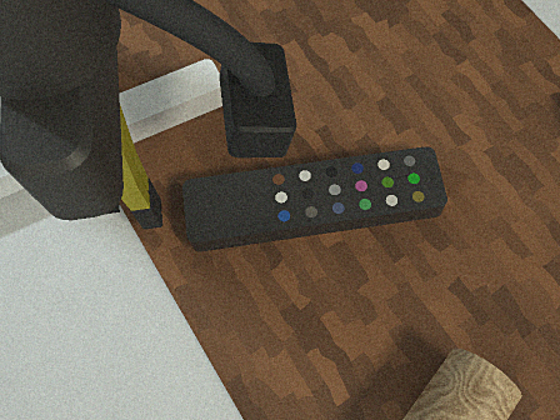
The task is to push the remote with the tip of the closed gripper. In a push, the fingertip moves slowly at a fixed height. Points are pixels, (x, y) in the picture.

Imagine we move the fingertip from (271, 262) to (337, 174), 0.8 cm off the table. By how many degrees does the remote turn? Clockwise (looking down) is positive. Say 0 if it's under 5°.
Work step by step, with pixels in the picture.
In the picture, it goes mostly up.
The center of mass is at (314, 198).
The push's line passes through the center of mass.
Pushing up, through the center of mass, slides it with almost no turn.
Answer: 0
